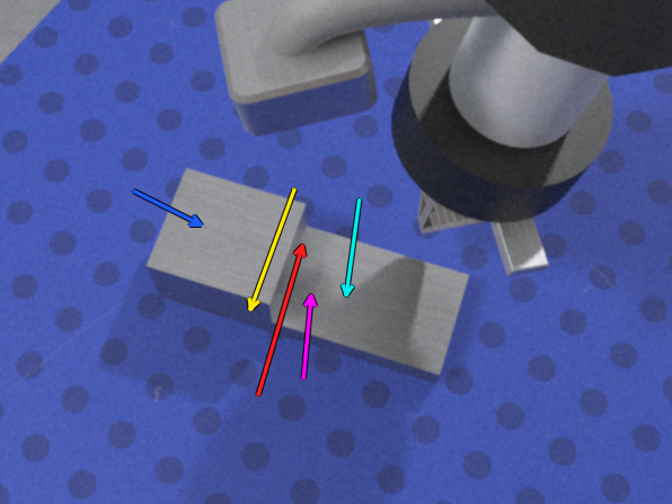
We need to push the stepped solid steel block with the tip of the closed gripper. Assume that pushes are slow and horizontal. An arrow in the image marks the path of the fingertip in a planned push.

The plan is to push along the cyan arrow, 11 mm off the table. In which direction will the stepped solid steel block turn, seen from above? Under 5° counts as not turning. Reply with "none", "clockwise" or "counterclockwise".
clockwise
